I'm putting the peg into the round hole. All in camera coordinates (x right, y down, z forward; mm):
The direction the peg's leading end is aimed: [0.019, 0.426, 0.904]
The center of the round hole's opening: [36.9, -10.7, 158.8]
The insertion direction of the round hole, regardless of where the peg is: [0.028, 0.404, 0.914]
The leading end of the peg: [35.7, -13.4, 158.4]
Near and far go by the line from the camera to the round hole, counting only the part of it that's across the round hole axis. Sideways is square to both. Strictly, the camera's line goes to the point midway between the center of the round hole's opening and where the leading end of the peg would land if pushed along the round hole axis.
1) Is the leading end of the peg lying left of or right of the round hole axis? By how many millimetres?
Left, 2.0 mm
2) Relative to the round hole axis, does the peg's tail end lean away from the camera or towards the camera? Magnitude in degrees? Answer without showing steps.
Away, 1 degree
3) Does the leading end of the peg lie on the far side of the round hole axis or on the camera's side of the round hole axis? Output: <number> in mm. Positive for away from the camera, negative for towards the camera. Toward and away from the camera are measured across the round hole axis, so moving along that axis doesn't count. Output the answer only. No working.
1.6
